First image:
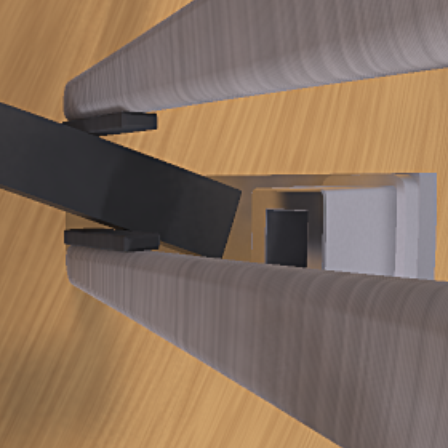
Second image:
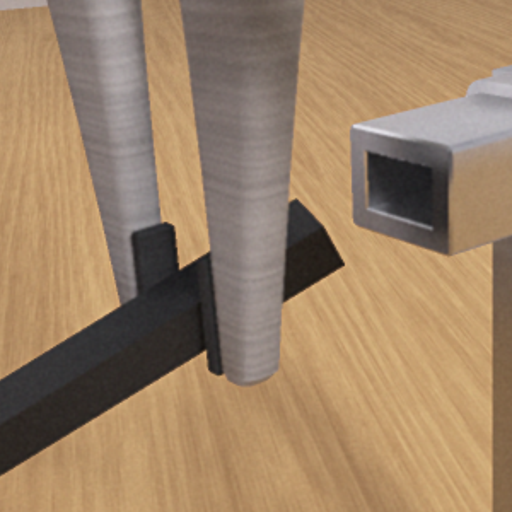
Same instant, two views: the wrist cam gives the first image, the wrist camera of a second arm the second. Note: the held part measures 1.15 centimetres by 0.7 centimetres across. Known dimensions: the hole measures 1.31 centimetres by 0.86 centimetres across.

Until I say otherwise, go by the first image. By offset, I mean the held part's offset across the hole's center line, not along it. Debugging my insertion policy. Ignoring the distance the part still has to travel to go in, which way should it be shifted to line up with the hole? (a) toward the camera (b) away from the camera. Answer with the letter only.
a
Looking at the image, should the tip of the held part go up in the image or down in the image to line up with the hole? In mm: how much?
down, 5 mm
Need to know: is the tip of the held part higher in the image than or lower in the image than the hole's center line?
higher
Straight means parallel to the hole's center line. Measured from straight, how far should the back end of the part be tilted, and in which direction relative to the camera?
24.3°, toward the camera
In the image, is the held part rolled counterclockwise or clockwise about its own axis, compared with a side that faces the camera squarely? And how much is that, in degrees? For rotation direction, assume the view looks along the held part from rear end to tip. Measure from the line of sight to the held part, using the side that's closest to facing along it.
counterclockwise, 8.4 degrees
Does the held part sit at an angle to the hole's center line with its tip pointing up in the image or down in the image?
down
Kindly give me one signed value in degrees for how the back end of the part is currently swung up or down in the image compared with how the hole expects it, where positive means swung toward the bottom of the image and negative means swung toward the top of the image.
-24.0°
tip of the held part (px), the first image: (223, 227)
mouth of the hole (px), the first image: (285, 250)
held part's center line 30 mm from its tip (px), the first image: (48, 163)
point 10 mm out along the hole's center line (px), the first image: (247, 256)
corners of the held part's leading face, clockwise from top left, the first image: (225, 194), (242, 191), (221, 262), (205, 261)
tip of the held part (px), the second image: (320, 230)
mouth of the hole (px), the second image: (397, 188)
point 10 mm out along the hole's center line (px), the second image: (343, 204)
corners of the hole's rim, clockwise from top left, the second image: (365, 151), (431, 168), (431, 228), (367, 208)
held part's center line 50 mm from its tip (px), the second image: (21, 414)
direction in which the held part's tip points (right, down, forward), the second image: [0.85, -0.53, -0.03]
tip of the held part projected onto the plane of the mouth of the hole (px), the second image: (377, 213)
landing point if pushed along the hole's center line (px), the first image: (264, 223)
